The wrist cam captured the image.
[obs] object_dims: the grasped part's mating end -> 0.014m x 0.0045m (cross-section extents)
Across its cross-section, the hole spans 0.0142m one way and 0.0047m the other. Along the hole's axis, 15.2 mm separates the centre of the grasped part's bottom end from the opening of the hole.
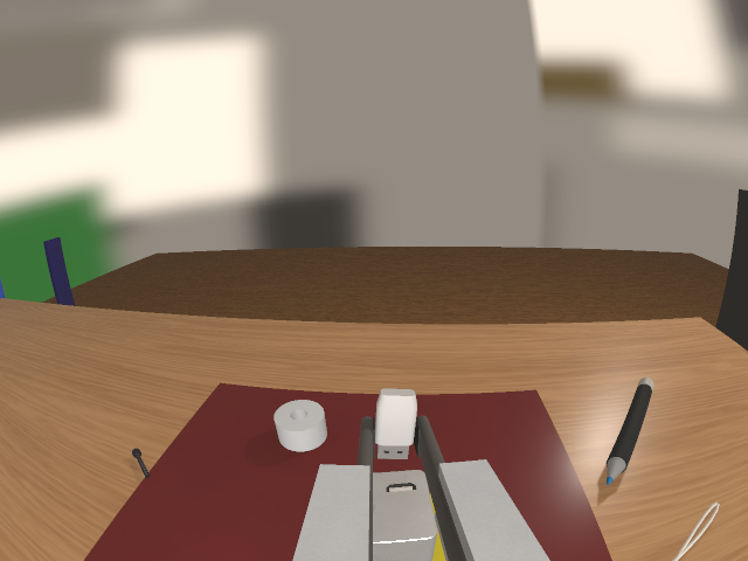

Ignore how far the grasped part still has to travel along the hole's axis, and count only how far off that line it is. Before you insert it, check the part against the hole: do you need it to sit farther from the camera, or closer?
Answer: Closer
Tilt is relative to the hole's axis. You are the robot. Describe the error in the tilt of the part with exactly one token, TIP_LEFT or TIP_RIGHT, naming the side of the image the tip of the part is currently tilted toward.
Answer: TIP_LEFT
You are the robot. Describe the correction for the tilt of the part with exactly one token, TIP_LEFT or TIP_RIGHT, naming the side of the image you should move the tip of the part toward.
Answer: TIP_RIGHT
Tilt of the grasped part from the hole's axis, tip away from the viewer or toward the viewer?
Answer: Toward
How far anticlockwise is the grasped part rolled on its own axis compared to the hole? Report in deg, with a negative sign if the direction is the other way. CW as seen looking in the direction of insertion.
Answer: -2
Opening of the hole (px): (401, 487)
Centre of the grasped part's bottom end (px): (392, 456)
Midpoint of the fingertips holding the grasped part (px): (394, 429)
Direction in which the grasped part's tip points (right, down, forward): [-0.05, 0.99, 0.12]
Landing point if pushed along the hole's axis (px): (392, 477)
